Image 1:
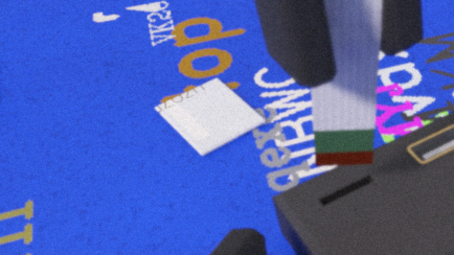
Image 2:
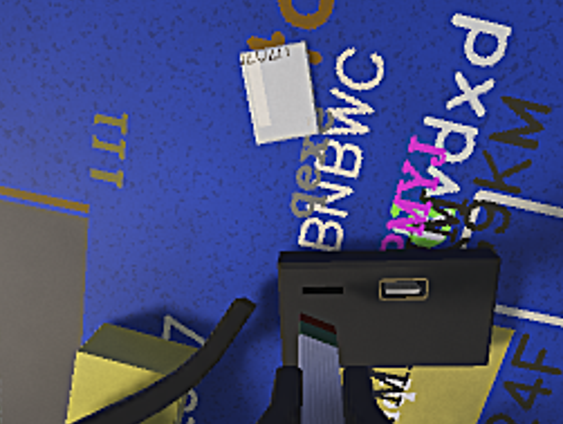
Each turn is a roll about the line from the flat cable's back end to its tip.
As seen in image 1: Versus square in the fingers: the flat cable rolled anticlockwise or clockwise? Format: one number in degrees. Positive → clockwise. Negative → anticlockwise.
27
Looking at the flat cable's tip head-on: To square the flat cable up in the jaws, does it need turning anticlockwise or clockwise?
Clockwise
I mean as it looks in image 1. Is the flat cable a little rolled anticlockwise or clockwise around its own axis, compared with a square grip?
Clockwise
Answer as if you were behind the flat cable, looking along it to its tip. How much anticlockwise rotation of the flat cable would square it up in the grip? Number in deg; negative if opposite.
27
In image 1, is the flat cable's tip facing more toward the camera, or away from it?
Away
